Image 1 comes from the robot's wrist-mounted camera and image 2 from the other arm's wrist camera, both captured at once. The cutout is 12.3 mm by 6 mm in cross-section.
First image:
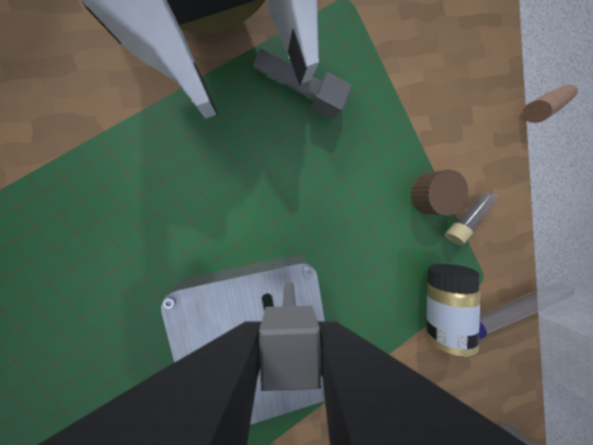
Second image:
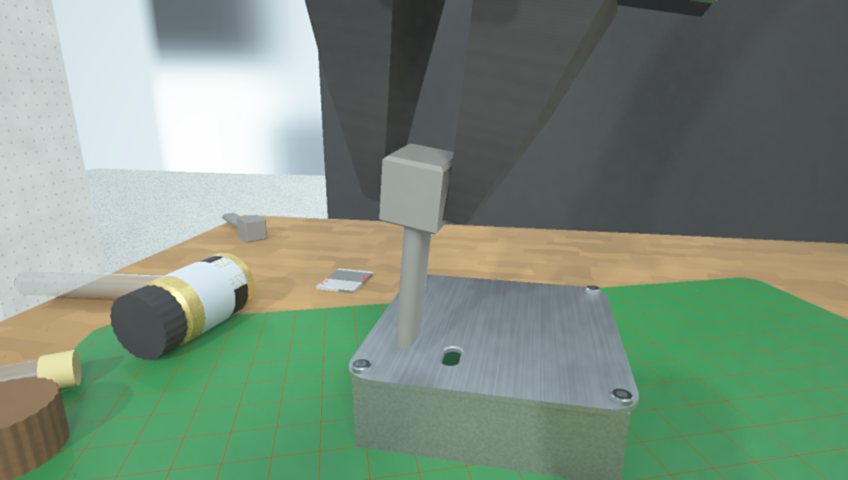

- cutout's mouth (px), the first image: (267, 303)
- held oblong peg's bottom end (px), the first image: (289, 292)
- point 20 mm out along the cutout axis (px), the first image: (270, 322)
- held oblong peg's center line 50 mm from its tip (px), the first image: (290, 340)
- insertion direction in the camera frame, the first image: [-0.16, -0.09, 0.98]
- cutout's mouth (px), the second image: (451, 355)
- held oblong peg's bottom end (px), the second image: (408, 337)
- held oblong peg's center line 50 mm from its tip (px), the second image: (421, 192)
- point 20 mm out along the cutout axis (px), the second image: (452, 301)
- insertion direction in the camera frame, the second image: [0.00, 0.96, 0.28]
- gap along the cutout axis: 10 mm
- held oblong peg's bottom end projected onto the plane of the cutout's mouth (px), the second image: (408, 363)
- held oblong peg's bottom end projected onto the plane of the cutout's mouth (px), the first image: (286, 286)

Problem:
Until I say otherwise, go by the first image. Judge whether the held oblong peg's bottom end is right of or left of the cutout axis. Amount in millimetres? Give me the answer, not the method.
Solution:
right, 13 mm

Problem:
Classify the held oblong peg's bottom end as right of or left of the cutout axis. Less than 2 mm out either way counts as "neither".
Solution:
right

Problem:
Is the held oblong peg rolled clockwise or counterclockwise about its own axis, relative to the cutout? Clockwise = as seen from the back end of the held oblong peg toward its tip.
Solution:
clockwise

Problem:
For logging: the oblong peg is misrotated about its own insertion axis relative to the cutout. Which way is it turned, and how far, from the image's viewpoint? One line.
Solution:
clockwise 9 degrees

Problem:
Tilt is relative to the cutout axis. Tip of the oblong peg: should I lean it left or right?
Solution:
Left.

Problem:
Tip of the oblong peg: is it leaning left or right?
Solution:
Right.

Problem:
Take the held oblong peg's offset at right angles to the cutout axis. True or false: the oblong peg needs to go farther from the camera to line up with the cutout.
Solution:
True

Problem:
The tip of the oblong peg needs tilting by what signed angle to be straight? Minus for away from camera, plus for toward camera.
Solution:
+8°

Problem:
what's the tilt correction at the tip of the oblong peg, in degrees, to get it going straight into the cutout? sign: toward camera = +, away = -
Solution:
+8°

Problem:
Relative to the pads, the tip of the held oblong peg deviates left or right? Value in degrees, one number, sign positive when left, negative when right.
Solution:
2
